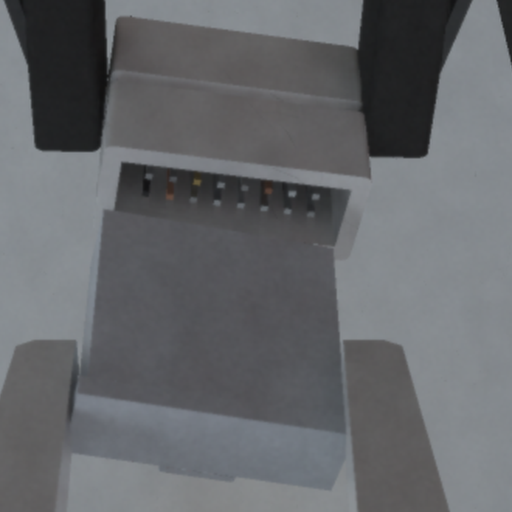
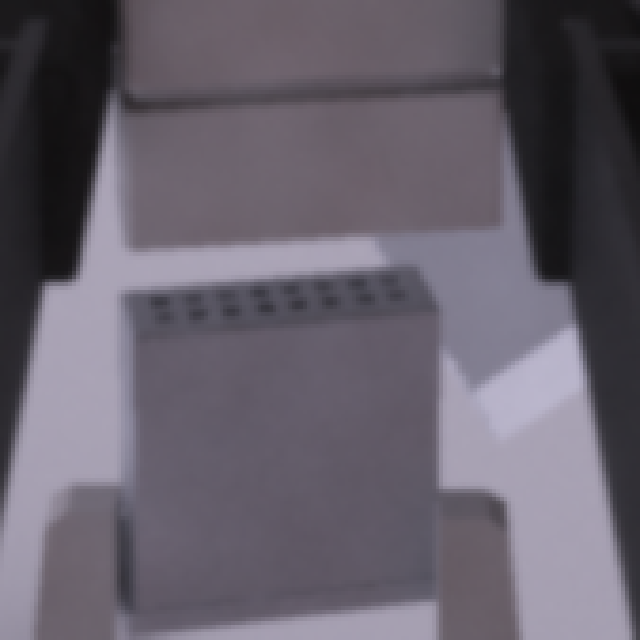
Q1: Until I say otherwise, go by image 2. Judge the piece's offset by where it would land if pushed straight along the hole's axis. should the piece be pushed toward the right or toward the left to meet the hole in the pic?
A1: toward the right
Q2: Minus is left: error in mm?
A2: -2.0 mm
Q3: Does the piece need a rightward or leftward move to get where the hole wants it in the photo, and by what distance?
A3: Rightward, 2.0 mm
